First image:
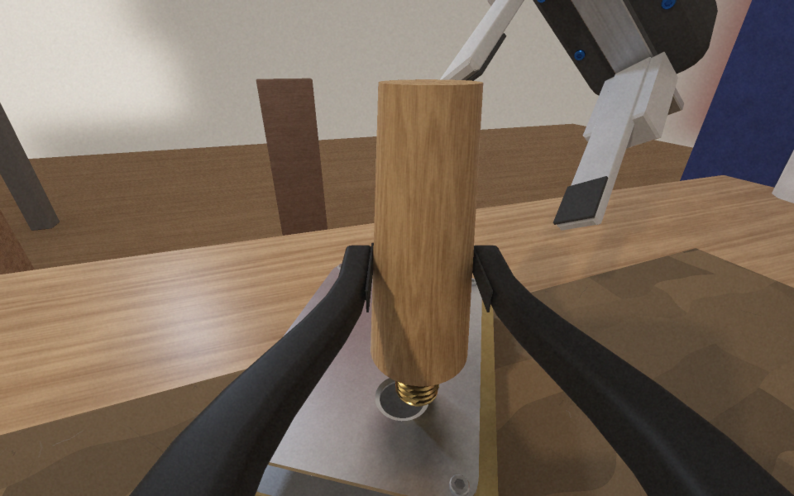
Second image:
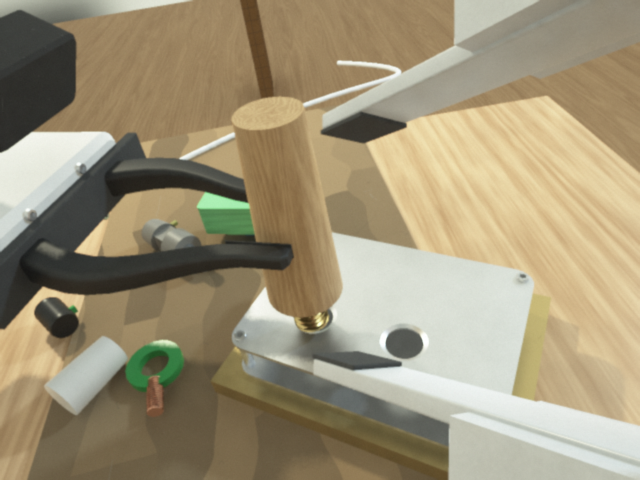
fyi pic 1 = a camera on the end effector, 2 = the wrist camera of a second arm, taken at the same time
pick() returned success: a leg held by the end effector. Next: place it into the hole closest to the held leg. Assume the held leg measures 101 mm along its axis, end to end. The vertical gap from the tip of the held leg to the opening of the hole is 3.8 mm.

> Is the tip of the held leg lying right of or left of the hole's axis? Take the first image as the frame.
right
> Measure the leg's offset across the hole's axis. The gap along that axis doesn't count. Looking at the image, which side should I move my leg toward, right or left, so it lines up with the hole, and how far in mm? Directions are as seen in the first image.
Left, 5.4 mm
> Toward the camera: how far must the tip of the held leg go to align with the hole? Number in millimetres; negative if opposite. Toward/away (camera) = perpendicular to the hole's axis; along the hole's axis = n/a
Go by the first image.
0.5
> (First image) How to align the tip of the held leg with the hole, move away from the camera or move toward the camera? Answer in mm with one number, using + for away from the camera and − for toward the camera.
-0.5
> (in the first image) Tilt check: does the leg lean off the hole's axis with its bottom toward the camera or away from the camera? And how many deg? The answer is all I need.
0 degrees
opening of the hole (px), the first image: [402, 396]
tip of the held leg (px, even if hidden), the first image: [416, 389]
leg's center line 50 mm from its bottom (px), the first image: [421, 273]
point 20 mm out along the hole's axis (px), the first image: [402, 357]
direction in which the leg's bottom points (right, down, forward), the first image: [0.00, 0.88, 0.48]
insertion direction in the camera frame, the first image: [0.00, 0.88, 0.48]
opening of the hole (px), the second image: [315, 316]
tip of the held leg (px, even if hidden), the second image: [311, 319]
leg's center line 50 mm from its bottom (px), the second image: [293, 235]
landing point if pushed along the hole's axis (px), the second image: [312, 325]
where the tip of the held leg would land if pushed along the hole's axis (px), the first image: [416, 396]
